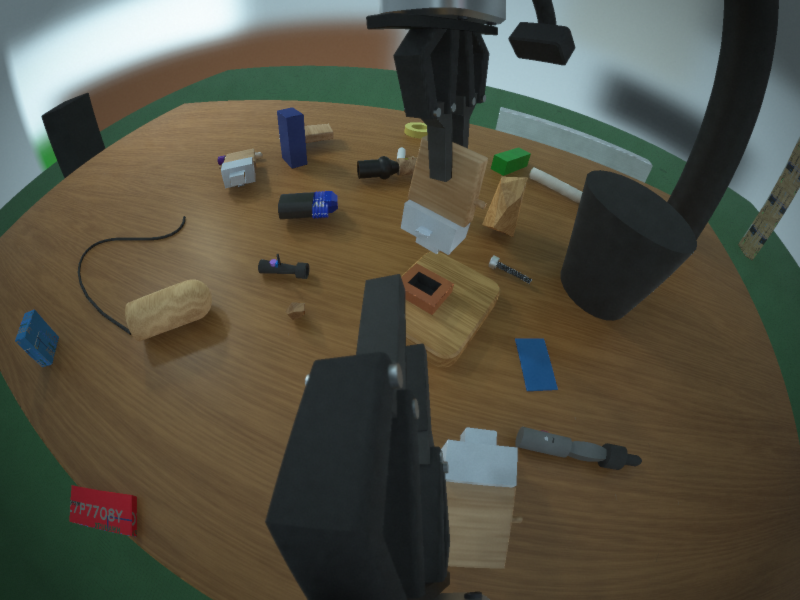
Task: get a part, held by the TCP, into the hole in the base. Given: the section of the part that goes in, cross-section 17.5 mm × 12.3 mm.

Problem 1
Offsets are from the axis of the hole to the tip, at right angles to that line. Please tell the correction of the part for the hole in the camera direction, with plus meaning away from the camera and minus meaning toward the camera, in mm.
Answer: -15.1 mm

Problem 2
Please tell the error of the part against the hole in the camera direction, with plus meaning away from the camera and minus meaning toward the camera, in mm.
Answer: +15.1 mm

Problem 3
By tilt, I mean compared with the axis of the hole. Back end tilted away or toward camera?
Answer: toward

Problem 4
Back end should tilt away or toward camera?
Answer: away

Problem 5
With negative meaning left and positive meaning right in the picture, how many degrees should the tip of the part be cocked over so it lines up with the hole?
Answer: 3°

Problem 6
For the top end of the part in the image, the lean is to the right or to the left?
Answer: right
